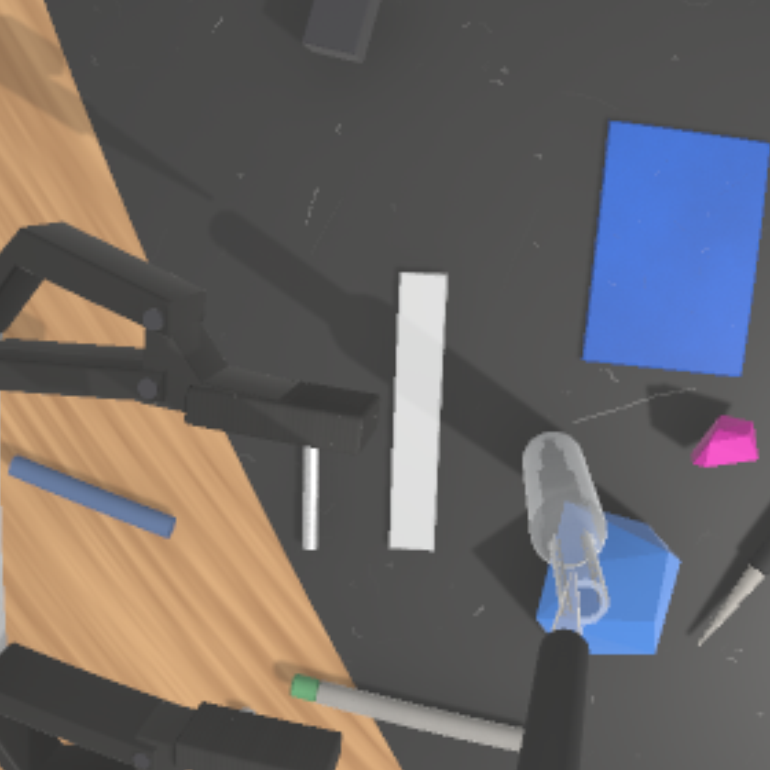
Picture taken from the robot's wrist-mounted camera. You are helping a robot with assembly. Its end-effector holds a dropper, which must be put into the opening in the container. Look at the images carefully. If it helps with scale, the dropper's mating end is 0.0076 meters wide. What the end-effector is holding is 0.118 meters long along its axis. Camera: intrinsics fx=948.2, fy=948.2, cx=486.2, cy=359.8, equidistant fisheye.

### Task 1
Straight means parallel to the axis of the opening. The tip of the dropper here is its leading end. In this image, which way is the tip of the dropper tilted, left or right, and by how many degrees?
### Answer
Right, 7 degrees
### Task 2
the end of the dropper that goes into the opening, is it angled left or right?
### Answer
right
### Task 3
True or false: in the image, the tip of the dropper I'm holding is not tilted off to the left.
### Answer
True
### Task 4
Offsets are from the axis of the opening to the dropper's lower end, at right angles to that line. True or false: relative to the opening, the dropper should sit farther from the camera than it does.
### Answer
True
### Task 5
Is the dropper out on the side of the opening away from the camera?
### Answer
No
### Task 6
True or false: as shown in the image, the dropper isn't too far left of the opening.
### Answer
False
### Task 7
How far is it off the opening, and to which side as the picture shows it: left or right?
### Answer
1.1 mm to the left
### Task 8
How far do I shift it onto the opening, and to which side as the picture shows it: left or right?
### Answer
1.1 mm to the right
